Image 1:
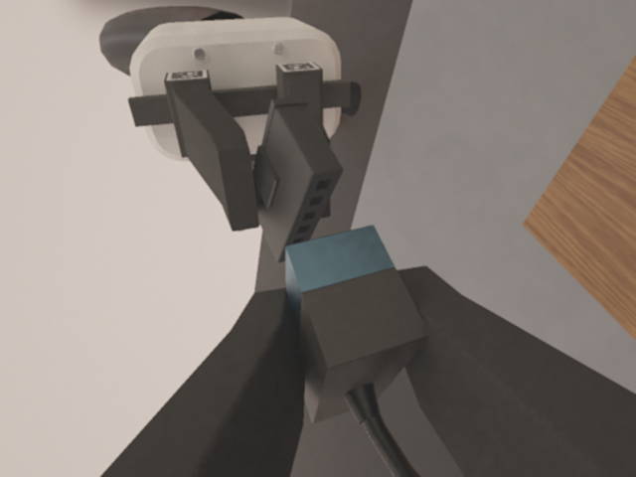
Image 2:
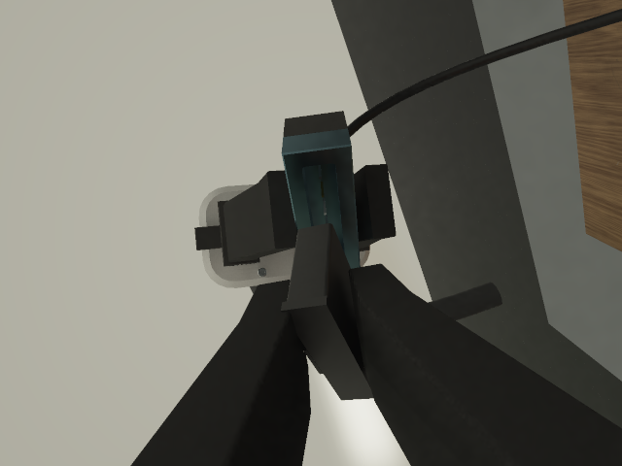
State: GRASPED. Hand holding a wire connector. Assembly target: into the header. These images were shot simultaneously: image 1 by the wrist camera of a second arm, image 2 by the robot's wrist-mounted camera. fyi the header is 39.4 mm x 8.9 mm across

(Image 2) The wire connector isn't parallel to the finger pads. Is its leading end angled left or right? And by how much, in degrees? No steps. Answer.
Right, 12°
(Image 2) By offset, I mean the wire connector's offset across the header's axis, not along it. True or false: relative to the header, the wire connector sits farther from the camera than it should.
True
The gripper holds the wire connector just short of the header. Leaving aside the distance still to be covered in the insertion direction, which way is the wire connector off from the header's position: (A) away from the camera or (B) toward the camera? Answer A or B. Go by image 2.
A
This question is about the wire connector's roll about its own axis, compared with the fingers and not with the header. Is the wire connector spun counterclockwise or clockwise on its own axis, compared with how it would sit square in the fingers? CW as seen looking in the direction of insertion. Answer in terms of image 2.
Counterclockwise
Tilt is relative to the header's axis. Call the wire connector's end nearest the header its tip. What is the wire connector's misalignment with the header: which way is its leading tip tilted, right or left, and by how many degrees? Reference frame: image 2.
Right, 6 degrees
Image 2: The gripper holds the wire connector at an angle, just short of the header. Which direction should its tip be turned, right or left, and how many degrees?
Left, 6 degrees
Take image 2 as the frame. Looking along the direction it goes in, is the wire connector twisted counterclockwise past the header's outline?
Yes.
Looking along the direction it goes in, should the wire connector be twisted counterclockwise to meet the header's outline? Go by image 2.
No.
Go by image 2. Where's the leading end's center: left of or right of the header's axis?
Right
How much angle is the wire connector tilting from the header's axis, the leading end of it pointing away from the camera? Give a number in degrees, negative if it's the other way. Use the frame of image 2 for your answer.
-6
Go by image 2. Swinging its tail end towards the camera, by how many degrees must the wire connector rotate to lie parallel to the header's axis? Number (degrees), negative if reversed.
6
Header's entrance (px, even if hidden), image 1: [321, 291]
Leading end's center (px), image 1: [306, 222]
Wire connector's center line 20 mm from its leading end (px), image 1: [277, 165]
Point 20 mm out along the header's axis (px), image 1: [297, 227]
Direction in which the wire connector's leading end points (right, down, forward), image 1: [0.42, 0.81, -0.41]
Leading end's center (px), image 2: [338, 277]
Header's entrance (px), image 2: [326, 225]
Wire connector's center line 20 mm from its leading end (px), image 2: [335, 347]
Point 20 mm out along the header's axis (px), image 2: [330, 272]
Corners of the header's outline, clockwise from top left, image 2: [301, 167], [335, 162], [346, 272], [319, 275]
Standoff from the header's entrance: 17.9 mm
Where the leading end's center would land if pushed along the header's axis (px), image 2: [333, 235]
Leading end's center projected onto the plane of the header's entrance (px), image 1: [329, 281]
